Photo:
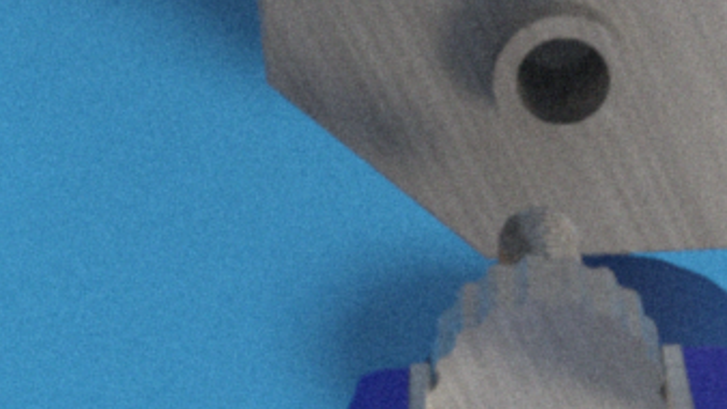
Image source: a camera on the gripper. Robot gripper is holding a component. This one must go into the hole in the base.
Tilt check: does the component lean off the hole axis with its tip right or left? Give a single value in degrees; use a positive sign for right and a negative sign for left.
+0.5

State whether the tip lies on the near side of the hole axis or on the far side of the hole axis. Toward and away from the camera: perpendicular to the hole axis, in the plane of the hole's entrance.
far side

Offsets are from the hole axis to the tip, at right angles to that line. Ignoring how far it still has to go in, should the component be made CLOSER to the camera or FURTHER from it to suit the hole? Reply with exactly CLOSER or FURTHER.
CLOSER

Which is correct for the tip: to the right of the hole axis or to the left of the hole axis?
left

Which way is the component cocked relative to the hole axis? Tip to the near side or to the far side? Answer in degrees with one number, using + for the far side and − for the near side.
+1.4

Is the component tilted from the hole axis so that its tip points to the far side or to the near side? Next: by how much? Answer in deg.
1.4° to the far side

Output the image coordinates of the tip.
(537, 241)

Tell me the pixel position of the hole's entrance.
(563, 81)

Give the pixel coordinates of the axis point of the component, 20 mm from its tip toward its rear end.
(543, 325)

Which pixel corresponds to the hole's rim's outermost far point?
(567, 124)

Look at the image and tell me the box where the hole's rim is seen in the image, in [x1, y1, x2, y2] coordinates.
[515, 37, 610, 125]

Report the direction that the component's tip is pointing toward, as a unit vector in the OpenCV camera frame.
[0.04, -0.39, 0.92]

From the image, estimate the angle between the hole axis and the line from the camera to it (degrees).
23.1

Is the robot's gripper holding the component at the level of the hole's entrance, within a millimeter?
no

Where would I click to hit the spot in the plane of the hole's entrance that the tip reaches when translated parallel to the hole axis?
(535, 212)

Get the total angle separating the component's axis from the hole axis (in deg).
1.5
